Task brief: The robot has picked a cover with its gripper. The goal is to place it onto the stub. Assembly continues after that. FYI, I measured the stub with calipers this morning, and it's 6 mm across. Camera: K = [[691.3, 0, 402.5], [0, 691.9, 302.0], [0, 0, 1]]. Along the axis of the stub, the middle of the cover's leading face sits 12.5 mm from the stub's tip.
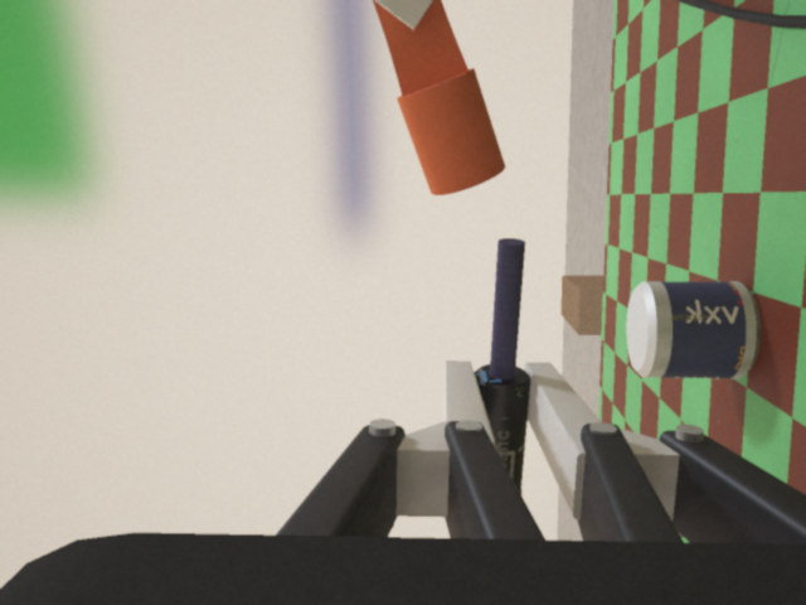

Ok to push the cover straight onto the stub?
No. Swing the cover's rear end 21° to the right and 3° away from the viewer, pivoting on its leading end. Move the cover 10.2 mm to the right and 2.7 mm toward the viewer. Then guide it straight on.
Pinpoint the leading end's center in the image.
(468, 180)
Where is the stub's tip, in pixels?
(511, 241)
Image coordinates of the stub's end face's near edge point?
(511, 245)
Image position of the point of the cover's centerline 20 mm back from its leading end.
(437, 90)
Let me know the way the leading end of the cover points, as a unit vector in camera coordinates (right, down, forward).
[0.35, 0.88, 0.32]
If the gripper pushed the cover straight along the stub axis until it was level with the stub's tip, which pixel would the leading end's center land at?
(465, 236)
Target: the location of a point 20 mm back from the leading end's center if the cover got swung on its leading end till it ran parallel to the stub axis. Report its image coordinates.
(472, 84)
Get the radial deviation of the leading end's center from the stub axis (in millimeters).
10.5
